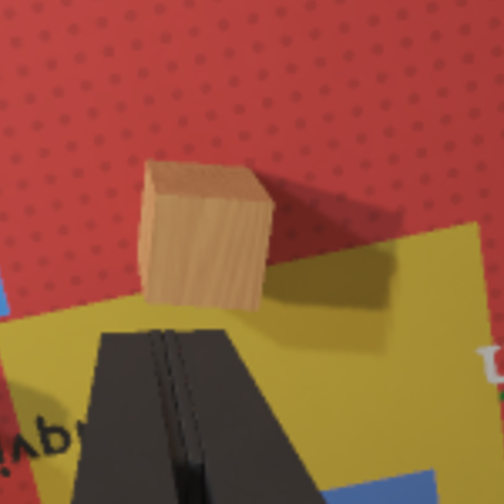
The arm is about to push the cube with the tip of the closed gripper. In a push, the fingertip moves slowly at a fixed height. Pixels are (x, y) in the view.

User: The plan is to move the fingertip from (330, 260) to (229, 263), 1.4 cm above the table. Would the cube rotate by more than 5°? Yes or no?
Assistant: Yes

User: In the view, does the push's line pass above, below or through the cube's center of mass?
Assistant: Below it

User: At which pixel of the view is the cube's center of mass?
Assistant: (199, 231)
